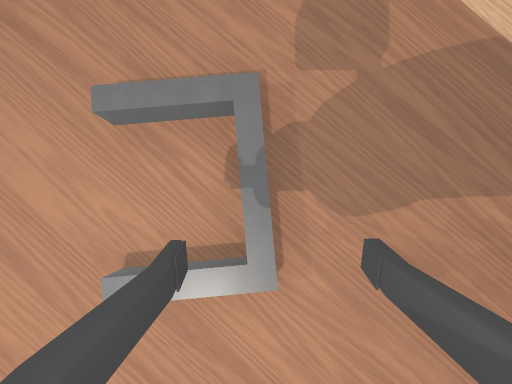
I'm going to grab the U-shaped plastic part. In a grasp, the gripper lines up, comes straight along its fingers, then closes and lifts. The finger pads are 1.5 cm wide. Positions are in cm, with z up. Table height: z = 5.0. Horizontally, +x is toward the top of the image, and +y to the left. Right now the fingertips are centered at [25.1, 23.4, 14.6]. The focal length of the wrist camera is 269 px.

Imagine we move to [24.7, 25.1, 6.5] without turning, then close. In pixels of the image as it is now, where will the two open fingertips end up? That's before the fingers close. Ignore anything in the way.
[190, 241] and [295, 240]

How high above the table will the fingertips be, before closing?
1.5 cm

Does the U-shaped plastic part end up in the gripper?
Yes.
